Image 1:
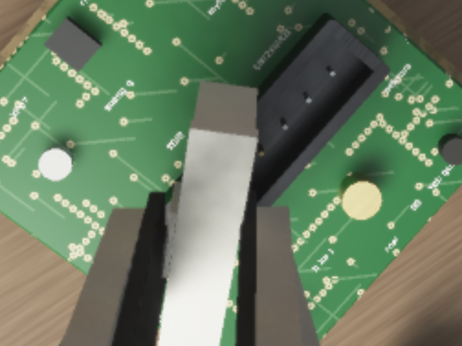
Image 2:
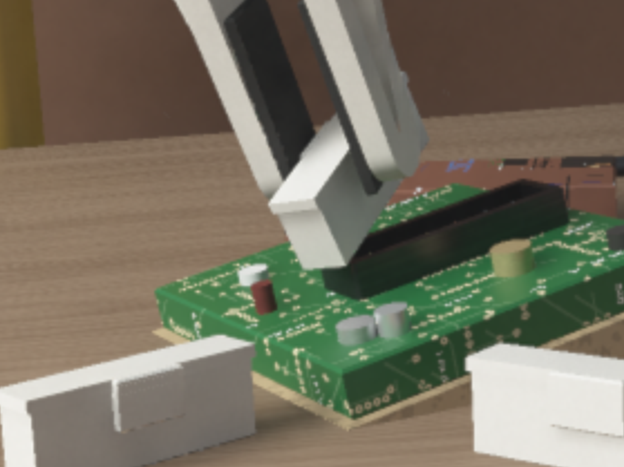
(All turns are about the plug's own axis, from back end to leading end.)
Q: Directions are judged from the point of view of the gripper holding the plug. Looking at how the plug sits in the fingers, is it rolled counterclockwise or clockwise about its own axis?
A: Clockwise
